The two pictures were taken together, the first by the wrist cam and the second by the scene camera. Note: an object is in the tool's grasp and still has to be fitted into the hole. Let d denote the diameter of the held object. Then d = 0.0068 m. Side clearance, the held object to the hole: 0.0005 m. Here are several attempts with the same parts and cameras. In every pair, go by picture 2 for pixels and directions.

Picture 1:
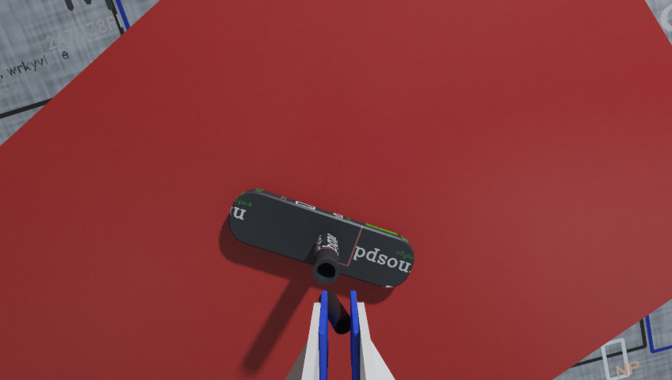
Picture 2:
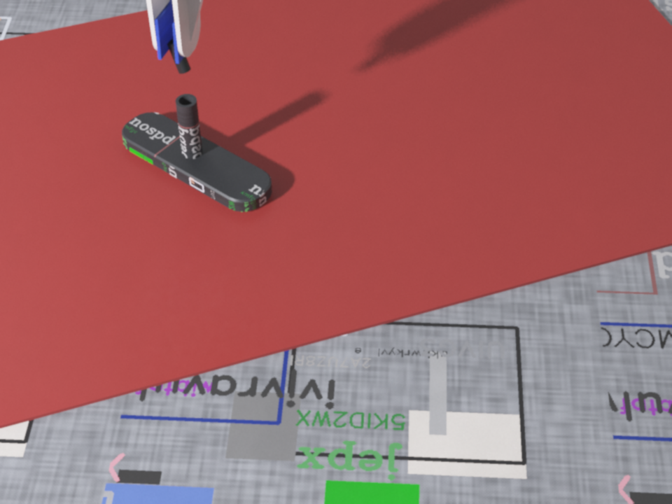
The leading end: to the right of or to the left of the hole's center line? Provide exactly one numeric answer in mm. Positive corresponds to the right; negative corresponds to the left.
1

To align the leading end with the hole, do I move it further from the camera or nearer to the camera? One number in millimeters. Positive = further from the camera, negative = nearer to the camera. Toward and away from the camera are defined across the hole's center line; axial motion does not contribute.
-3

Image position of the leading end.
(184, 70)

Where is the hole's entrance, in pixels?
(186, 100)

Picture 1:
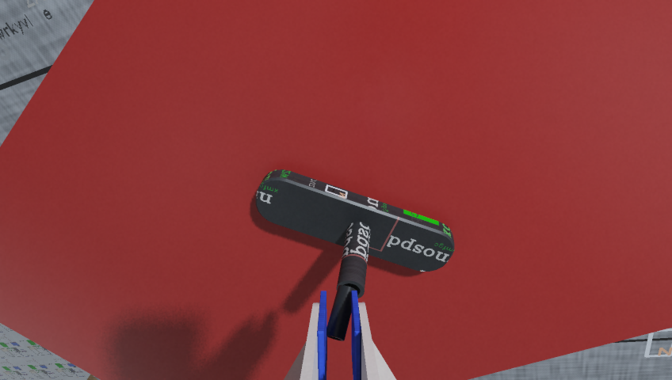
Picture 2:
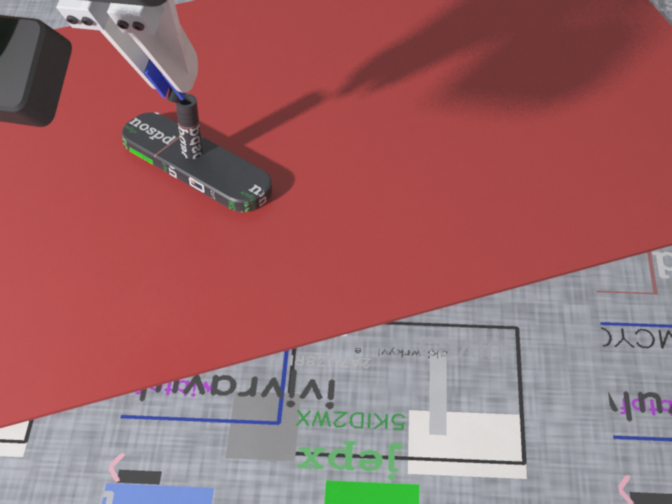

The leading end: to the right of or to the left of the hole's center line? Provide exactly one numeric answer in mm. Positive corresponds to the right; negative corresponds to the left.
-7

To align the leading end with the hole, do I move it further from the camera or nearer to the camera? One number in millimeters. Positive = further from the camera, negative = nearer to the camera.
11

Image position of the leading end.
(173, 100)

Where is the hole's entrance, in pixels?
(186, 100)
